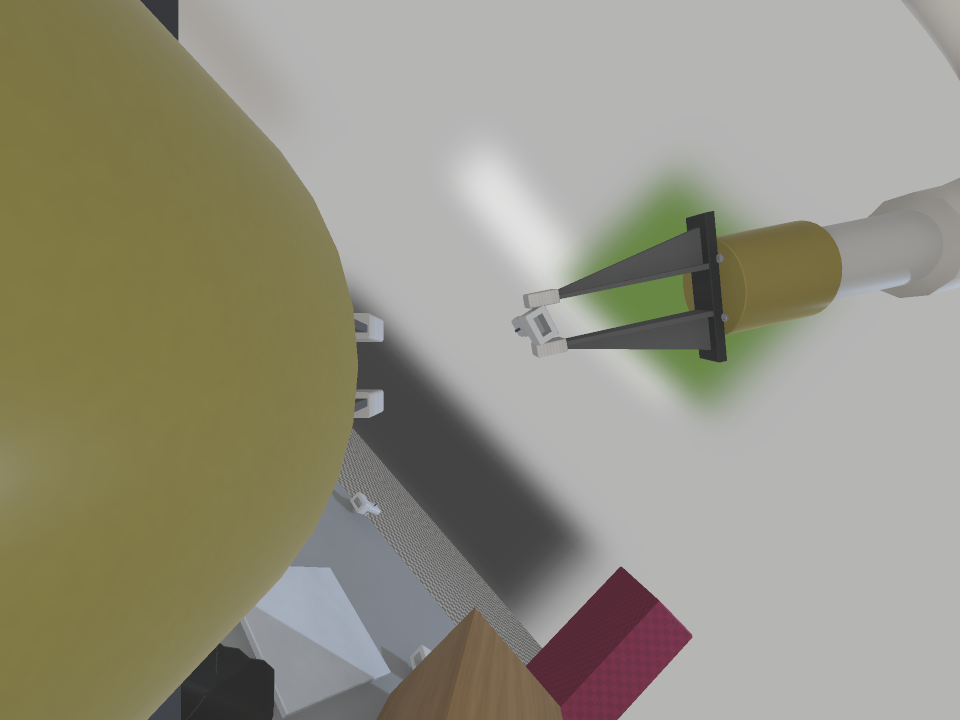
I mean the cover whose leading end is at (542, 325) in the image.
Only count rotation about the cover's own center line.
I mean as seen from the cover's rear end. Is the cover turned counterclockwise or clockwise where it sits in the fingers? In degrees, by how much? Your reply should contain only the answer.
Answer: clockwise, 18 degrees
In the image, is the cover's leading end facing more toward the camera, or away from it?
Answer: toward
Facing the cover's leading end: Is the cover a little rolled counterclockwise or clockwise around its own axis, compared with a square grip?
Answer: counterclockwise
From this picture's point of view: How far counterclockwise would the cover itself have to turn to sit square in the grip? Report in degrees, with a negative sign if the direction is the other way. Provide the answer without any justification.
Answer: -18
